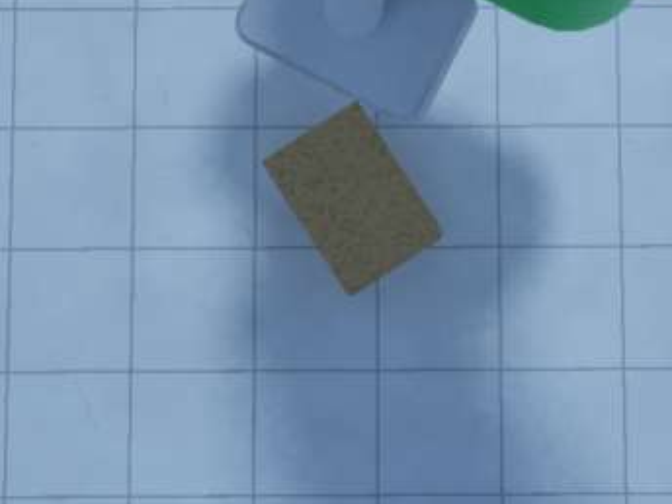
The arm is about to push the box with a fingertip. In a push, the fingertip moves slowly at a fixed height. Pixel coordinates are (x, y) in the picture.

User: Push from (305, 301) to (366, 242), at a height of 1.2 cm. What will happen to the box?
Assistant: It slides, and turns counterclockwise by about 30° (seen from above).
